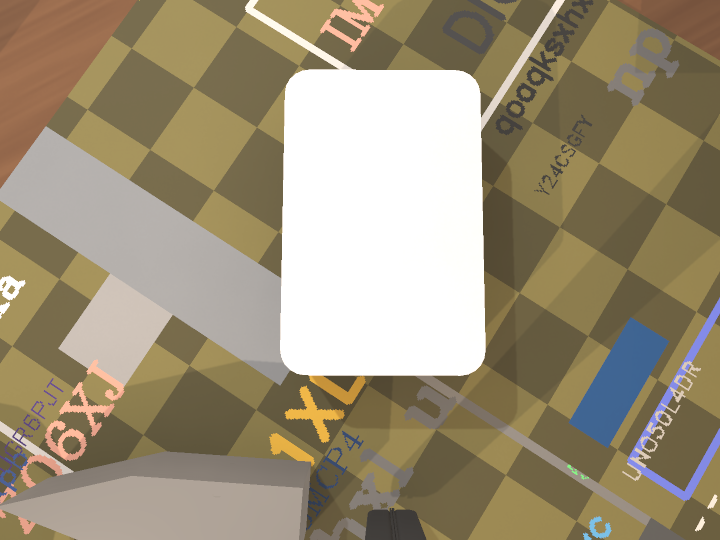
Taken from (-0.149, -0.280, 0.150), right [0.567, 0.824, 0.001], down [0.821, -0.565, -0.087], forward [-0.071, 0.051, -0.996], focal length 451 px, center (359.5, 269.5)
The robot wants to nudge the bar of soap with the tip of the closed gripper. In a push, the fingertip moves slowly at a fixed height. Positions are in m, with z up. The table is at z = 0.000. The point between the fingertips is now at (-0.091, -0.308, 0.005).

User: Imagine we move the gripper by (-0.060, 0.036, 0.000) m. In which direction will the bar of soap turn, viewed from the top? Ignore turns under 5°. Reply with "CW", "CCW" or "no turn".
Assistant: no turn

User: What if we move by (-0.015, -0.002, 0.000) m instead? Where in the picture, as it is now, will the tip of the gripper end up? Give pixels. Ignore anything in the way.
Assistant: (359, 480)
